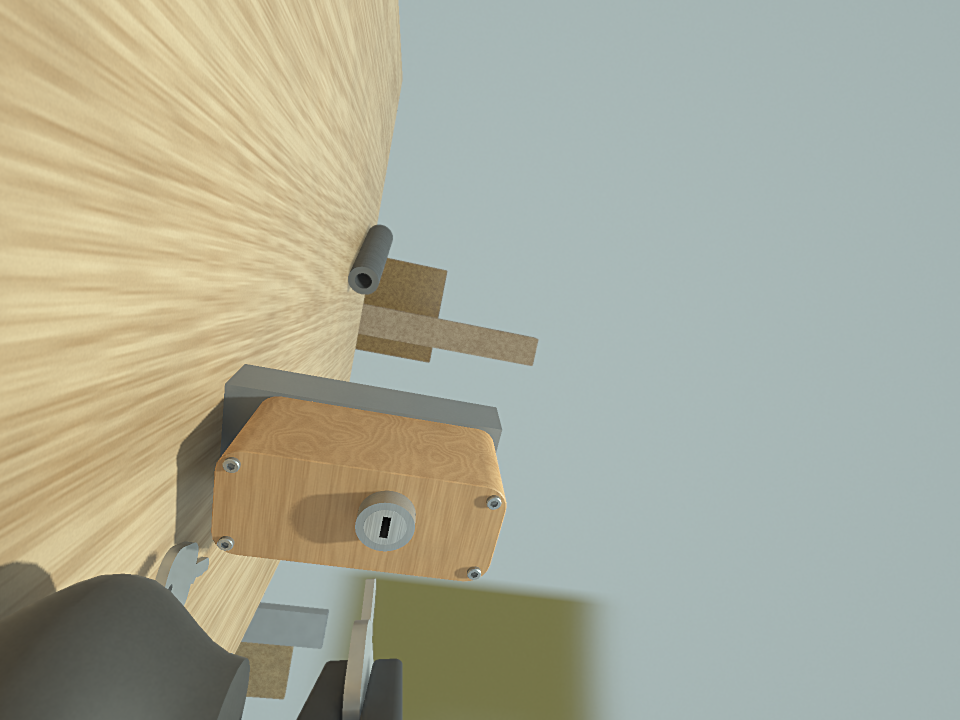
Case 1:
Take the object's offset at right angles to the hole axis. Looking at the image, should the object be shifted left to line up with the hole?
No
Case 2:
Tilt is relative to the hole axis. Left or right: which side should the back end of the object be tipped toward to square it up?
Left
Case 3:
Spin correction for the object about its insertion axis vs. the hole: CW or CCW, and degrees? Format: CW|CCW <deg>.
CW 11
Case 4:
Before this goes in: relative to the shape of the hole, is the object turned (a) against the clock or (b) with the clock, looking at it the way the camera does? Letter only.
a
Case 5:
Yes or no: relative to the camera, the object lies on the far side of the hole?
Yes
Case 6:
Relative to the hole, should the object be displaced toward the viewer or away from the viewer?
Toward the viewer
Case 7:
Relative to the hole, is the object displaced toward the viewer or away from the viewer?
Away from the viewer
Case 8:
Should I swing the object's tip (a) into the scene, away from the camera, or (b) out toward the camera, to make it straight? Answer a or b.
a
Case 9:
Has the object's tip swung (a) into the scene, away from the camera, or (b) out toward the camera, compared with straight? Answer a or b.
b
